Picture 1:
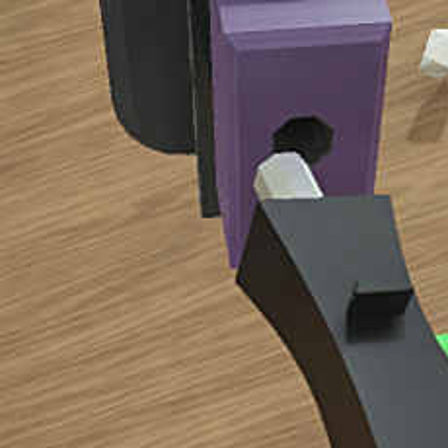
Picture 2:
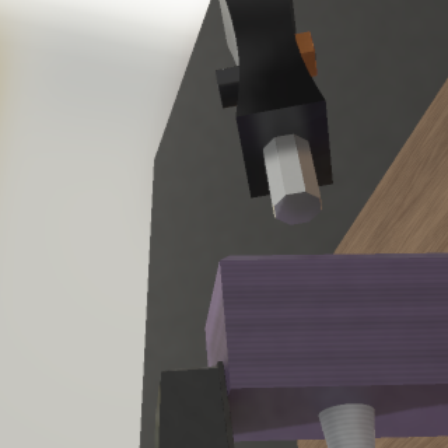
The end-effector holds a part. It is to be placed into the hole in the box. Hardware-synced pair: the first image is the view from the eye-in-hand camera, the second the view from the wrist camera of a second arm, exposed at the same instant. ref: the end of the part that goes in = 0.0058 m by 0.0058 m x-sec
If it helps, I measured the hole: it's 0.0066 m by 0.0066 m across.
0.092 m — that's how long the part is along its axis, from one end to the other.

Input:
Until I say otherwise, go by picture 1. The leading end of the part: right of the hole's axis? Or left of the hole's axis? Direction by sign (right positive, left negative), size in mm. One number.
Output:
-3
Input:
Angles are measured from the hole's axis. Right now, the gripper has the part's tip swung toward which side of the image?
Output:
Left
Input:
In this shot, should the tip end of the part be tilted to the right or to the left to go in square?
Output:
It should be tilted to the right.
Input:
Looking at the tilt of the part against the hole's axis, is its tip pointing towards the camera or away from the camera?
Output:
Towards
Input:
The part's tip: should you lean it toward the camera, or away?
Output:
away
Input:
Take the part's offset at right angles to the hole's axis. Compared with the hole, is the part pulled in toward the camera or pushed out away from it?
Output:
Pulled in
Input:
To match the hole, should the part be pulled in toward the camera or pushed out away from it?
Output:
Pushed out
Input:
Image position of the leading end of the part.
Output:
(279, 174)
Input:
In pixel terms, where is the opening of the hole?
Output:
(302, 142)
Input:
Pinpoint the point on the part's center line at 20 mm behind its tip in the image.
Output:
(345, 309)
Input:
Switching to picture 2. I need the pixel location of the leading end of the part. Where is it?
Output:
(297, 208)
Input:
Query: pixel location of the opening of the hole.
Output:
(326, 283)
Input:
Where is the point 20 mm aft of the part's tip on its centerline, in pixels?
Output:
(276, 100)
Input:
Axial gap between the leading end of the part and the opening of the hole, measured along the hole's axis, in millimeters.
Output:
8 mm
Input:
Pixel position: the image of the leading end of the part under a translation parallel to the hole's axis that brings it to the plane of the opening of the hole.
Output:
(306, 268)
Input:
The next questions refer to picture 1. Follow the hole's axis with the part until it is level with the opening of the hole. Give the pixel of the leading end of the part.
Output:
(269, 122)
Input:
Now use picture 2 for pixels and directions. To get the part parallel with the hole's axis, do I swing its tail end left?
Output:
No
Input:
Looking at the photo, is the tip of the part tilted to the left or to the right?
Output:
To the right.
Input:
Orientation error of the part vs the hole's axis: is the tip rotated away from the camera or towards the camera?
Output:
Towards
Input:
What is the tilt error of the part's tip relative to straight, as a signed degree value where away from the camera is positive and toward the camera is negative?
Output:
-11°
